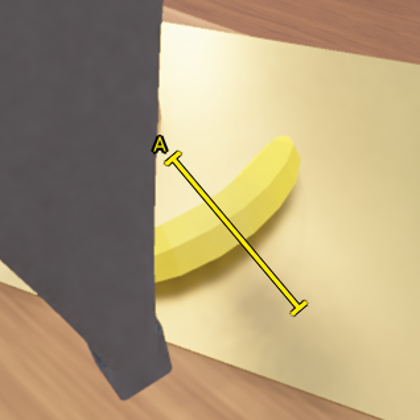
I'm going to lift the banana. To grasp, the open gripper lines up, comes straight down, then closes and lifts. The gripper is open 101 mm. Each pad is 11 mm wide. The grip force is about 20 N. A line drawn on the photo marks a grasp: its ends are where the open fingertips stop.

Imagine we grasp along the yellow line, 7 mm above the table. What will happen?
It's held firmly, and lifts cleanly.
